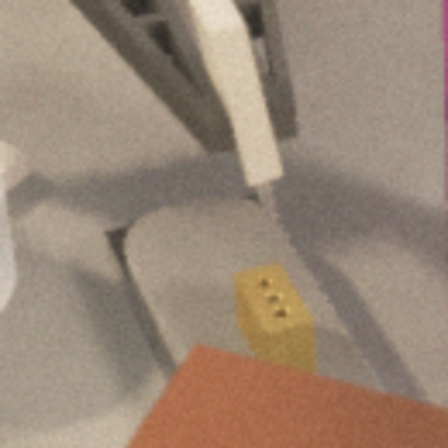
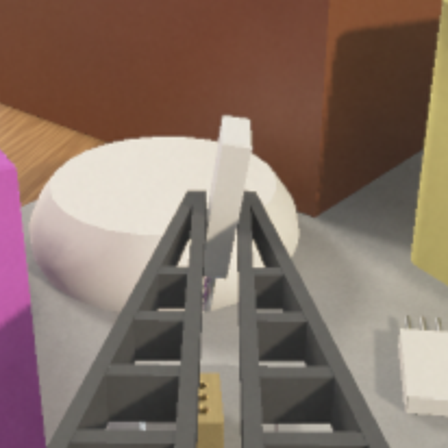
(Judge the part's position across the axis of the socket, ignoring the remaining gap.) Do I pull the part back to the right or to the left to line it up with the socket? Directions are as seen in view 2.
left
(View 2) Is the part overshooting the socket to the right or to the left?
right
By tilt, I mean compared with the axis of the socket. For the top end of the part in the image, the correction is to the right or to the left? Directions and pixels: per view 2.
left
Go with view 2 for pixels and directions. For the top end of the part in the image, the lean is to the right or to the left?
right
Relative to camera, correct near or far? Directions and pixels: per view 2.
Near
